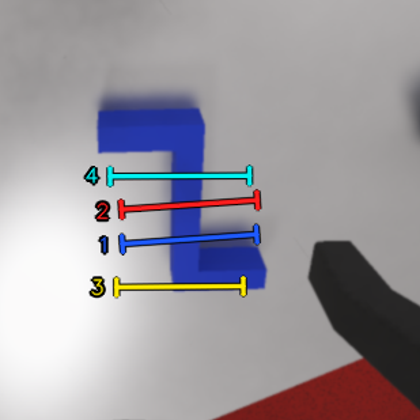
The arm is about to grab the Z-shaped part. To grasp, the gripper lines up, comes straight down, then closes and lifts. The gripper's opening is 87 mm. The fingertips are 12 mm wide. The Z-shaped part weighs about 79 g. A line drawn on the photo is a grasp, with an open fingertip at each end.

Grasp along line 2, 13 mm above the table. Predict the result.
It's held firmly, and lifts cleanly.
